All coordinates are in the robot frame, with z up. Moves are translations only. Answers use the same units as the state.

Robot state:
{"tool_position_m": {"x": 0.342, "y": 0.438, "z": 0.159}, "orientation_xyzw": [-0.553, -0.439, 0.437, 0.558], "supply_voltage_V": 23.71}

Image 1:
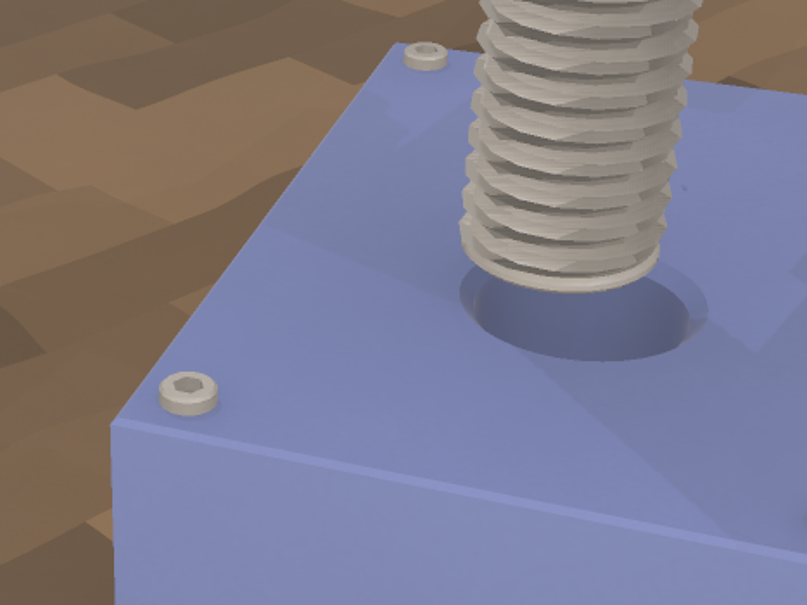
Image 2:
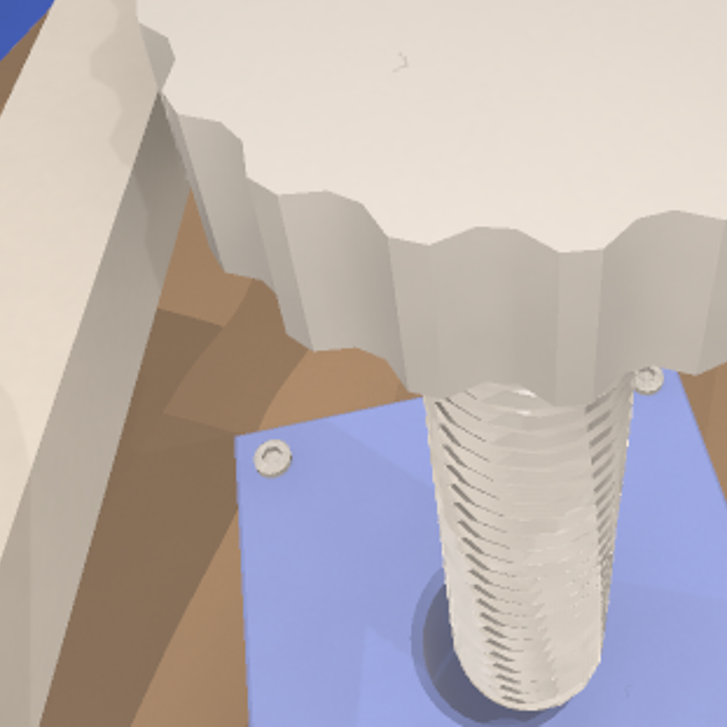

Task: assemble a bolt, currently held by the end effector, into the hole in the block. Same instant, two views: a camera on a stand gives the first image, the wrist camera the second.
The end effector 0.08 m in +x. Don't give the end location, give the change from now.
{"x": 0.080, "y": 0.000, "z": 0.000}
